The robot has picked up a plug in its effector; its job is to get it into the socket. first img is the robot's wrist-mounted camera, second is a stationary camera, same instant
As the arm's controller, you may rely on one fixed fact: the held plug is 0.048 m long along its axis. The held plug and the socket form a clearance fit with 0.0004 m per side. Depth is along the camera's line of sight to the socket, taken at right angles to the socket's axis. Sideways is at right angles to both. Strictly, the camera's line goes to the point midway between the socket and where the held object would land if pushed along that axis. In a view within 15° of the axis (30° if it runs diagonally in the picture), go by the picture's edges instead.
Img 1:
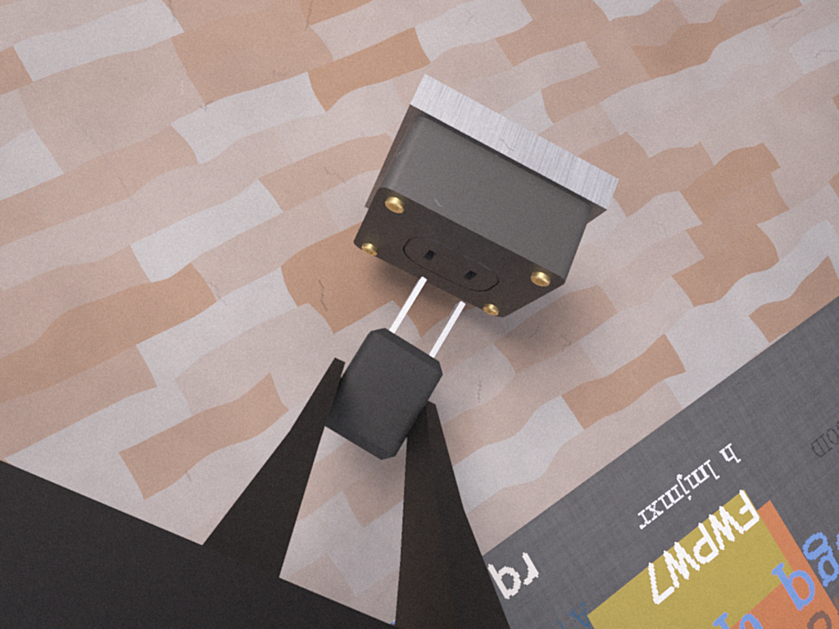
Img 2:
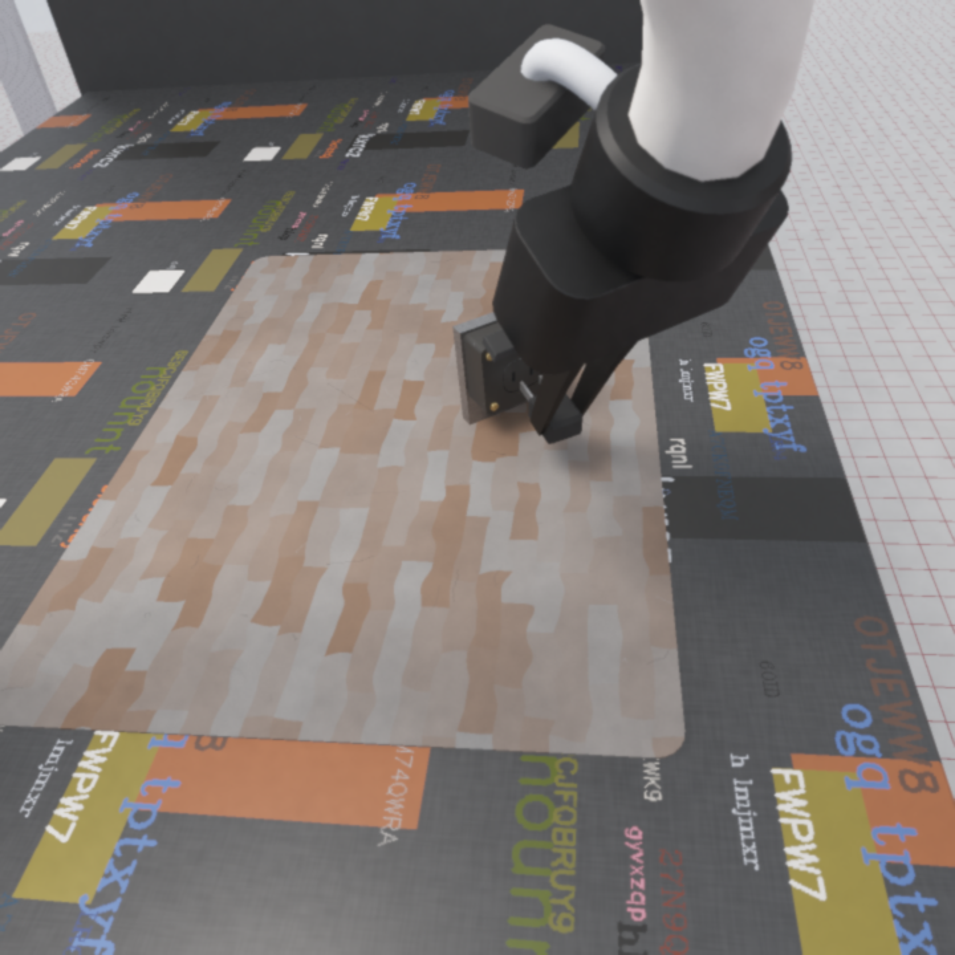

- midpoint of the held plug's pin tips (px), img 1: [442, 291]
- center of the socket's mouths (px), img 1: [450, 265]
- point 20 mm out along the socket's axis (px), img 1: [422, 328]
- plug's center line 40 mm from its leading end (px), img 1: [367, 414]
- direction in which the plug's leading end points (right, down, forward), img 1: [0.51, -0.84, 0.19]
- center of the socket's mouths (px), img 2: [522, 373]
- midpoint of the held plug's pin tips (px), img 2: [530, 382]
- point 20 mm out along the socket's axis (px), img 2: [540, 388]
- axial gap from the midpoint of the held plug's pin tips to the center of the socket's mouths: 6.7 mm
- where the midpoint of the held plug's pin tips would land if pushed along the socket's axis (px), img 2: [524, 376]
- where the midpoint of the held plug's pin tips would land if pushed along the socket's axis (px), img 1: [451, 270]
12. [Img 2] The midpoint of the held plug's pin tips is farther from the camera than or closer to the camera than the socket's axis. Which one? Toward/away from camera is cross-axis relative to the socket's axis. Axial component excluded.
farther
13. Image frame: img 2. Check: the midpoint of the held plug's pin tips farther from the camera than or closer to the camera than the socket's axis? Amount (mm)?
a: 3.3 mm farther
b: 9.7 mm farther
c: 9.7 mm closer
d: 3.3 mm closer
a
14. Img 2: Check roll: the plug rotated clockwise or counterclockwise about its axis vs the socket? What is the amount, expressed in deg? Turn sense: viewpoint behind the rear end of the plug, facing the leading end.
counterclockwise, 1.4 degrees
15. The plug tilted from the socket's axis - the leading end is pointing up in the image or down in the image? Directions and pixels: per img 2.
up
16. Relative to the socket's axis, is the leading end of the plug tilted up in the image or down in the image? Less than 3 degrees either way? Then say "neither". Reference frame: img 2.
up
